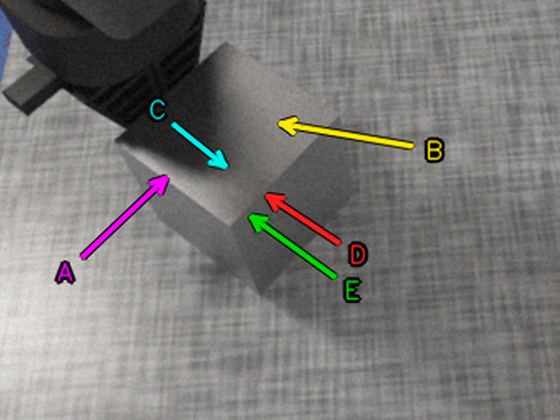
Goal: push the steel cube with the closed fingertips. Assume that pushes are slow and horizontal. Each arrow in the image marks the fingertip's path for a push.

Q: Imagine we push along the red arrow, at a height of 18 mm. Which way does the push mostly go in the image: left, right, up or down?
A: left

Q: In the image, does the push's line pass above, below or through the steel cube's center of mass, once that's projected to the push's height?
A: Through it

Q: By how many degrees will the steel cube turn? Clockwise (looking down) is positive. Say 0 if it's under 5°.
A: 0
